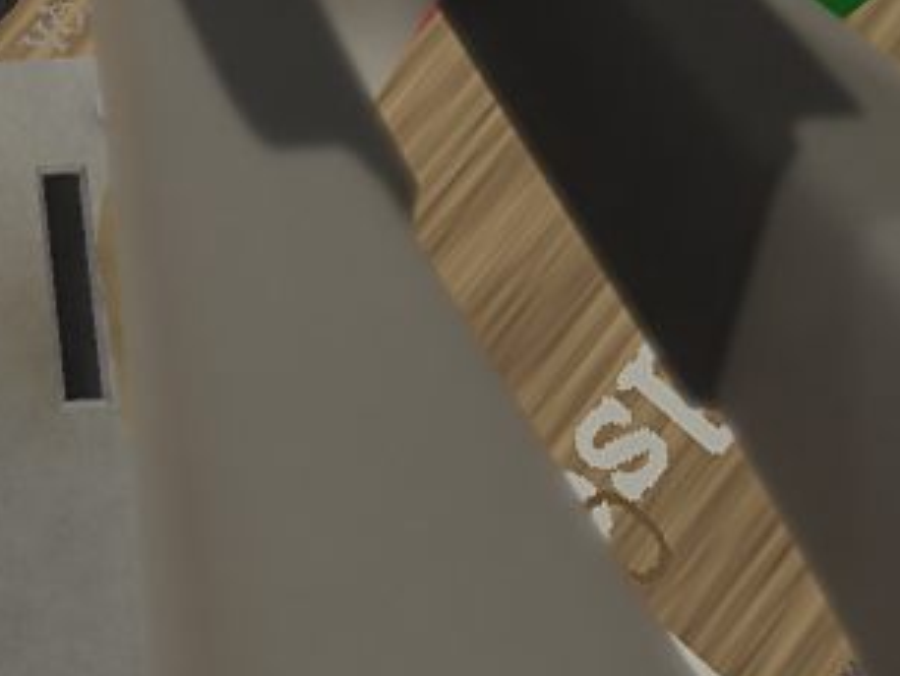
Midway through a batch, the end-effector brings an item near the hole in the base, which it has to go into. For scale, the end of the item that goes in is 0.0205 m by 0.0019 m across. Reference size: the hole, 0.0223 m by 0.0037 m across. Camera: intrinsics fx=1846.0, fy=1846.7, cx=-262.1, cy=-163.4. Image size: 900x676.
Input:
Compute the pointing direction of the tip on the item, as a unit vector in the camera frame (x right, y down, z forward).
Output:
[0.02, 0.55, 0.83]
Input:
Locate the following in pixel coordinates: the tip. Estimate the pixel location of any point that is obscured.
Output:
[115, 340]
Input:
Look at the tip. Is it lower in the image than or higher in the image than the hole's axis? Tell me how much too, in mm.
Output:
lower, 6 mm
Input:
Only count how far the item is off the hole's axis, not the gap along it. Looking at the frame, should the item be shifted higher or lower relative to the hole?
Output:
Higher
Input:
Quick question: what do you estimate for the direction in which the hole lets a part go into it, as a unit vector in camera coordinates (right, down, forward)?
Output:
[0.02, 0.29, 0.96]
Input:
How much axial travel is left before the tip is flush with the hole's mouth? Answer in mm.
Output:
Hard to tell from nearly end-on: roughly 8 to 28 mm. A side view would settle it.
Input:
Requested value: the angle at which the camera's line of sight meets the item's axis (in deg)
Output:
21°
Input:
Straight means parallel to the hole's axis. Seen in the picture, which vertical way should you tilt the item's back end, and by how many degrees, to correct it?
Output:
Down, 17°
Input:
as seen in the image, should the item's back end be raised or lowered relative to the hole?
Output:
it should be lowered.
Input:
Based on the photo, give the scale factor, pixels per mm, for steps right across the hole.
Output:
10.0
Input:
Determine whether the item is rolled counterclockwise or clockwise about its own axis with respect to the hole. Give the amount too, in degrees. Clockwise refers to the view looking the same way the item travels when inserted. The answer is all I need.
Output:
0°
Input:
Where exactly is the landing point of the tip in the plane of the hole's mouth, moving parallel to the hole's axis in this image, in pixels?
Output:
[96, 343]
